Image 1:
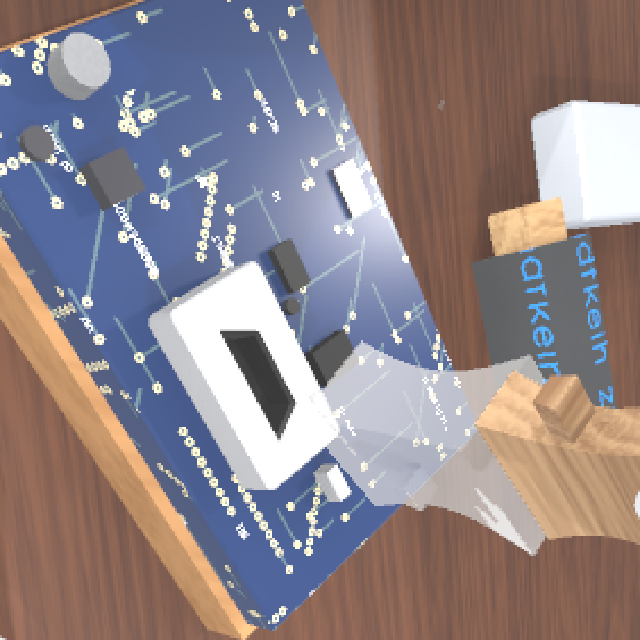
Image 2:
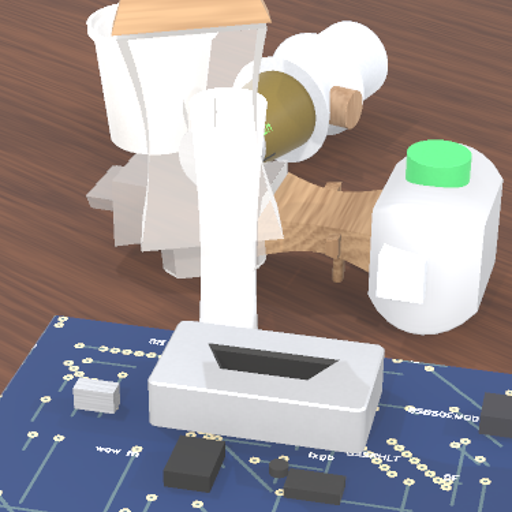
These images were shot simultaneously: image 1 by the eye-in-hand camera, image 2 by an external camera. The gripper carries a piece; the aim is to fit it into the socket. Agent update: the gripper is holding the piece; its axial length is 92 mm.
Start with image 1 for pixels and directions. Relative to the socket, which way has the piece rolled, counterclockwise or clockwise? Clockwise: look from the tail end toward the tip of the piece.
Counterclockwise
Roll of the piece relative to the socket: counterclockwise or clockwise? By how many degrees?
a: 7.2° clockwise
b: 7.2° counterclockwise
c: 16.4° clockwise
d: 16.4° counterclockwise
d
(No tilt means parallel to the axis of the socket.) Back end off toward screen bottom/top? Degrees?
Toward screen bottom, 8.8°
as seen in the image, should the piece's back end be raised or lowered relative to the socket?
it should be raised.
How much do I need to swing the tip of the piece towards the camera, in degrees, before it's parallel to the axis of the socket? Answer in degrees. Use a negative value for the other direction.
2.7
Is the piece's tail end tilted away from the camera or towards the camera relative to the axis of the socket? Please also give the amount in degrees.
2.7° towards
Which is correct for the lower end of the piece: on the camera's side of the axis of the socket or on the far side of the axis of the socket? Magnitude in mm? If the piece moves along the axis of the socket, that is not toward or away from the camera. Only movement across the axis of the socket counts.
3.6 mm to the far side
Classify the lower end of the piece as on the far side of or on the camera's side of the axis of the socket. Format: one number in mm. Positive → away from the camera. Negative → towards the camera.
3.6
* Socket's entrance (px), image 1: (264, 377)
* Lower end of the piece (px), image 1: (340, 421)
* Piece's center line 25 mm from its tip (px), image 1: (442, 441)
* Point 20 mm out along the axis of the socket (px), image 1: (333, 368)
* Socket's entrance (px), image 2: (268, 362)
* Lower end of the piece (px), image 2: (215, 271)
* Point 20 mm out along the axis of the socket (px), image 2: (269, 260)
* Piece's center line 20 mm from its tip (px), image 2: (204, 157)
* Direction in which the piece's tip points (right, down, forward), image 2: [0.07, 0.92, 0.40]
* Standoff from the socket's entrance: 16.2 mm
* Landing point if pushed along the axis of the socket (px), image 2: (216, 353)
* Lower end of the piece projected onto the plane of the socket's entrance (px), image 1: (284, 424)
